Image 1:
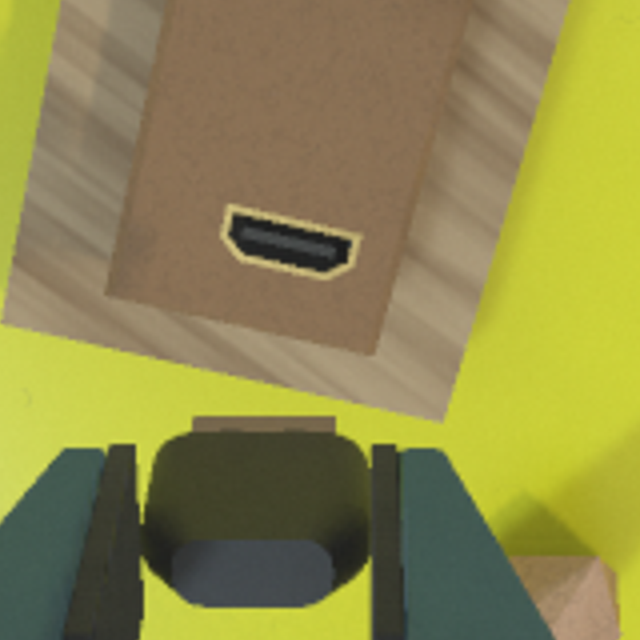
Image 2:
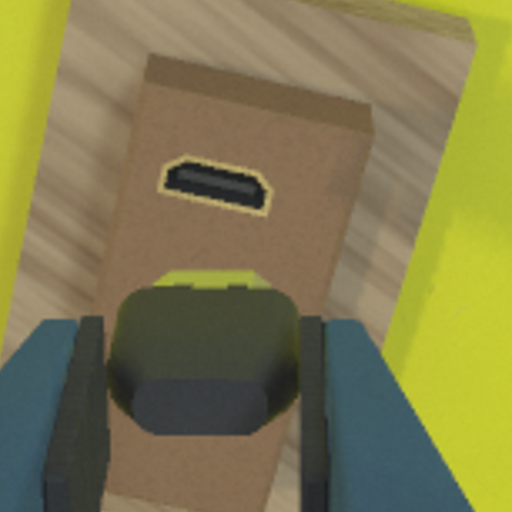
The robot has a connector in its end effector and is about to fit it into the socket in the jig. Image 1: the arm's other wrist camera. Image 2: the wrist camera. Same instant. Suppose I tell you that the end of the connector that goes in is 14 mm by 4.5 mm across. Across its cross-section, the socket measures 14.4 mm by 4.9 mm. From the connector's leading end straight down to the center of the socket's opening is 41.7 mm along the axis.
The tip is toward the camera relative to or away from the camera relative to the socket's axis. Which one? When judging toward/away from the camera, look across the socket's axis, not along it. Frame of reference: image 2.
Toward
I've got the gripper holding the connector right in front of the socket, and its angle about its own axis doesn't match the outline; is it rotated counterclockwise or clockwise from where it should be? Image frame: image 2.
It's rotated 14° counterclockwise from where it should be.
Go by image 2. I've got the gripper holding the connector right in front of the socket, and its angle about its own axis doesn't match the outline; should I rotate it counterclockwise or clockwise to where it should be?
Rotate it 14° clockwise.
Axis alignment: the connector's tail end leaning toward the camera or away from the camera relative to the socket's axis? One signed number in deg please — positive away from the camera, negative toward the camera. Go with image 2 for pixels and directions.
1
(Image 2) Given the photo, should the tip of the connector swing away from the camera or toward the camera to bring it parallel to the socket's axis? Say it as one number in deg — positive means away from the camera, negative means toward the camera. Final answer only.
1
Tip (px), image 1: [264, 434]
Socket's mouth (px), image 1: [288, 244]
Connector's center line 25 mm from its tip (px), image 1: [253, 560]
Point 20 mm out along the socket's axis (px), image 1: [283, 311]
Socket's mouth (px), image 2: [216, 183]
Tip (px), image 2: [212, 287]
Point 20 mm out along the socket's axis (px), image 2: [210, 242]
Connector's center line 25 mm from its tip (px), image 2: [201, 396]
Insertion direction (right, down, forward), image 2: [0.02, -0.42, 0.91]
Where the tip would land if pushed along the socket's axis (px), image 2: [224, 157]
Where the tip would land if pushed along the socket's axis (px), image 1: [279, 277]
